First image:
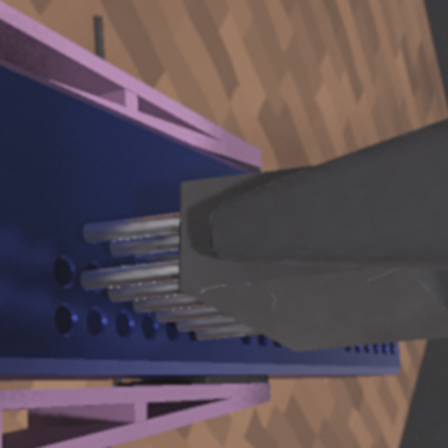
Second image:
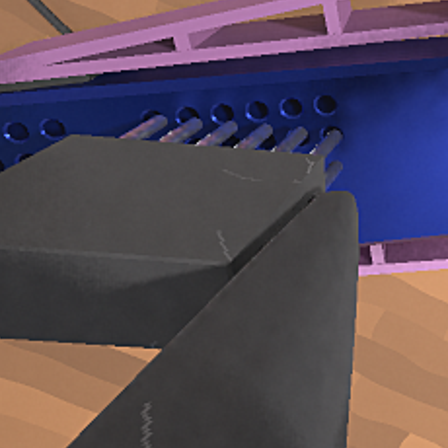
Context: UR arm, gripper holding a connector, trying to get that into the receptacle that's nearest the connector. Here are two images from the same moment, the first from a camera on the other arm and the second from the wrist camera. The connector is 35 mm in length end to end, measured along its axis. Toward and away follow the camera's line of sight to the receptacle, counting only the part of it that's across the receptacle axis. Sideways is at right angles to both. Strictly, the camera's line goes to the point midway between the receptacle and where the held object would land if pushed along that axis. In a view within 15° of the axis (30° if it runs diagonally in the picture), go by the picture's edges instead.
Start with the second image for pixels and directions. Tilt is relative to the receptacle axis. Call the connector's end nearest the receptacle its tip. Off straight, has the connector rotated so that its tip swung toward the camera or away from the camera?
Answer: Toward the camera
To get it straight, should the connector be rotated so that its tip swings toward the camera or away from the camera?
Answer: Away from the camera
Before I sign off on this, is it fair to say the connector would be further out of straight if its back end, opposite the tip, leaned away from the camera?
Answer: Yes
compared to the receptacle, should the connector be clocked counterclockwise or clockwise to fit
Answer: counterclockwise
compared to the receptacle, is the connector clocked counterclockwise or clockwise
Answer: clockwise
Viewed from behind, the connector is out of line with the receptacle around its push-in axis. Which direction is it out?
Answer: Clockwise
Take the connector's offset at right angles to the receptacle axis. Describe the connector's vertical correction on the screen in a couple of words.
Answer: Move it up
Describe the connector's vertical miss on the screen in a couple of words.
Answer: Too far down
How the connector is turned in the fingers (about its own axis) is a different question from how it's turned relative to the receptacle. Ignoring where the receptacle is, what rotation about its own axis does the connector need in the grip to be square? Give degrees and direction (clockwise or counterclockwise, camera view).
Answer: 9° counterclockwise
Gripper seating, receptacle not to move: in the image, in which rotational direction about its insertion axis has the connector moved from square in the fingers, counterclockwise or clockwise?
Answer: Clockwise
